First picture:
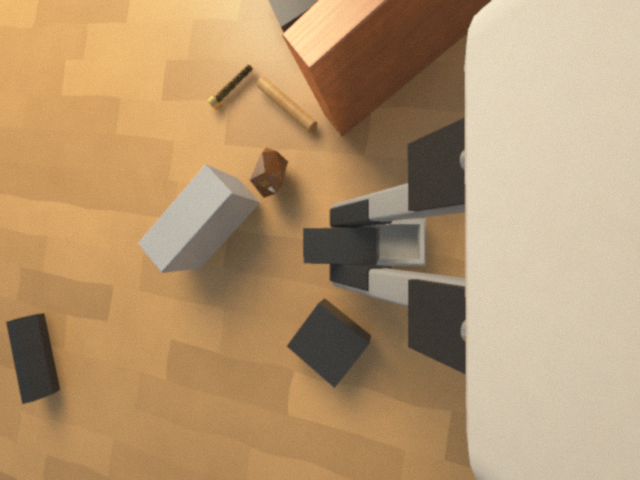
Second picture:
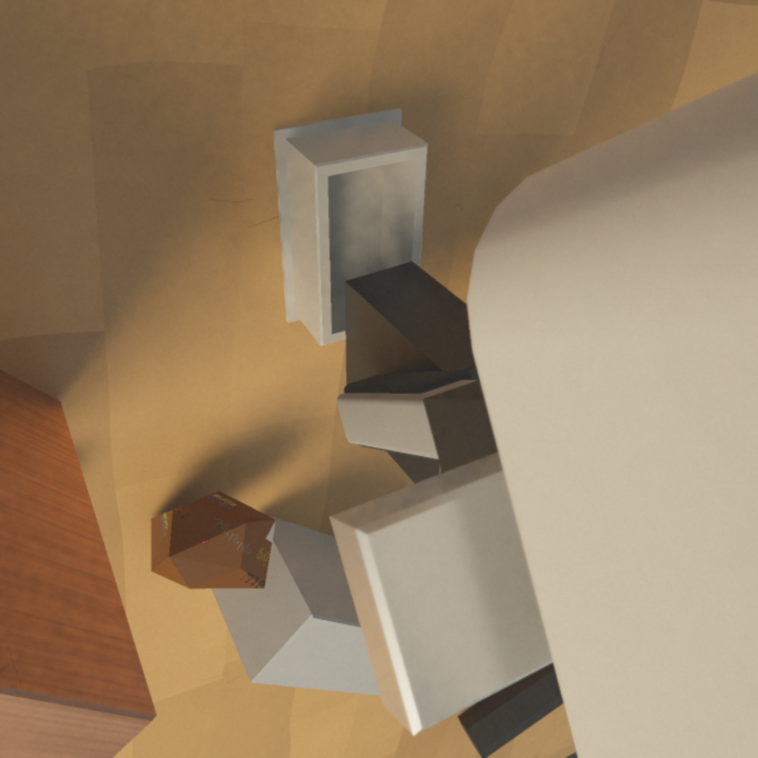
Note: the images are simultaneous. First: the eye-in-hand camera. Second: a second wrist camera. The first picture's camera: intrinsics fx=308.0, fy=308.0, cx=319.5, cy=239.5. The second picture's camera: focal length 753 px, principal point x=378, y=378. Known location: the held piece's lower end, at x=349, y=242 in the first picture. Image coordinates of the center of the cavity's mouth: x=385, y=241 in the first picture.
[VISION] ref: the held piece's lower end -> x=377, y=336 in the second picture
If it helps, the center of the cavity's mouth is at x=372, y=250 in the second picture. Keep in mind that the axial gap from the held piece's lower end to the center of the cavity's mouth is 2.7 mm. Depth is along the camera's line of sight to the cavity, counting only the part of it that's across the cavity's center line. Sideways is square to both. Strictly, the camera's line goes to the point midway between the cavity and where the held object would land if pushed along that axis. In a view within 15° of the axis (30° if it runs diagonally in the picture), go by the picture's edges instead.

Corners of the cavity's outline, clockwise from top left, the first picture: x=353, y=224, x=420, y=223, x=420, y=259, x=353, y=258
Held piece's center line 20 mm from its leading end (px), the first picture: x=344, y=243
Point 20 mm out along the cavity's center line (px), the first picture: x=384, y=241
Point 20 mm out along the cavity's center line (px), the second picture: x=419, y=296
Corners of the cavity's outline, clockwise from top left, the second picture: x=327, y=176, x=417, y=158, x=409, y=312, x=331, y=334
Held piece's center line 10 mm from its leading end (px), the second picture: x=401, y=358
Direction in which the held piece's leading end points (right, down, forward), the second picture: [-0.52, -0.54, 0.67]
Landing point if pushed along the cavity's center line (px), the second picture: x=372, y=329
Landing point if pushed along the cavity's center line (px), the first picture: x=350, y=242
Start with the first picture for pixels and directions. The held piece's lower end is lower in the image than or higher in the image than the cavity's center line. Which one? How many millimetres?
0 mm
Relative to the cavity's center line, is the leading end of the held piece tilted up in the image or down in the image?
Up
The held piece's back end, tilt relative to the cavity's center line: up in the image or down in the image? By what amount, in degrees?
3.4 deg down
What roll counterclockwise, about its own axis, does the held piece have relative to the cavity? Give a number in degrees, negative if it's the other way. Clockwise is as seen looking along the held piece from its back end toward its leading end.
0.0
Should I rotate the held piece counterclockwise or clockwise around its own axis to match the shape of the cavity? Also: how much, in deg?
0.0 deg
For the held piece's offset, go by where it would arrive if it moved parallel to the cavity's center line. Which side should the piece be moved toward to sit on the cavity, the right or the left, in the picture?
right
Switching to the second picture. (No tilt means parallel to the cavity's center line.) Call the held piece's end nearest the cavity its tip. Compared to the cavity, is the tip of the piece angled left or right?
Left.
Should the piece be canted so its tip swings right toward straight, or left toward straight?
Right
